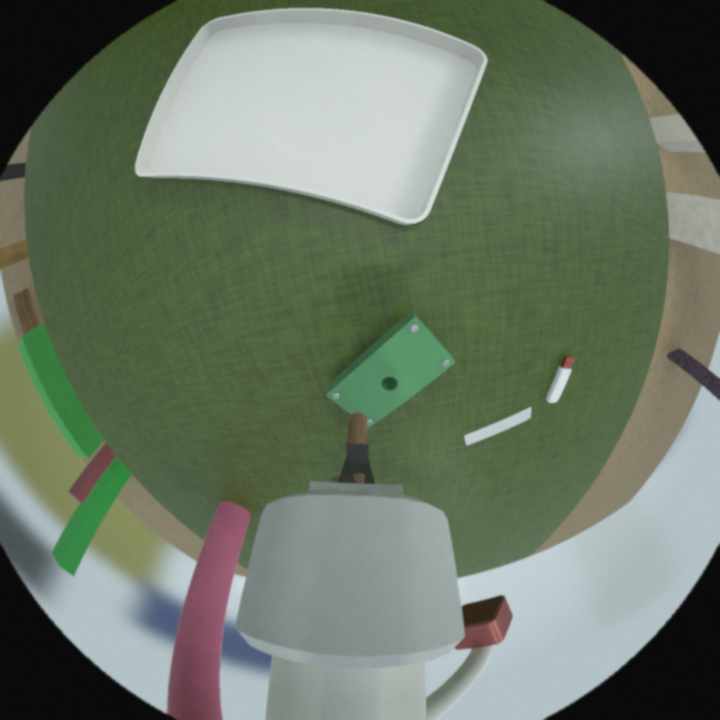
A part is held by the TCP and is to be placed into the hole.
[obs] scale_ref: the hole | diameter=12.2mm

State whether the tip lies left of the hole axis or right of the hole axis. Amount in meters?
0.0219 m left
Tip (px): (357, 419)
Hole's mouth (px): (389, 384)
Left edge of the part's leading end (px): (348, 419)
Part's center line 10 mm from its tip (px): (357, 431)
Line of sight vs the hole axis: 33°
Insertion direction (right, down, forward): [0.03, -0.46, 0.89]
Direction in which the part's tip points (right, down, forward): [0.03, -0.51, 0.86]
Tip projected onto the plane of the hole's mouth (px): (359, 384)
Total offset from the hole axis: 0.0219 m
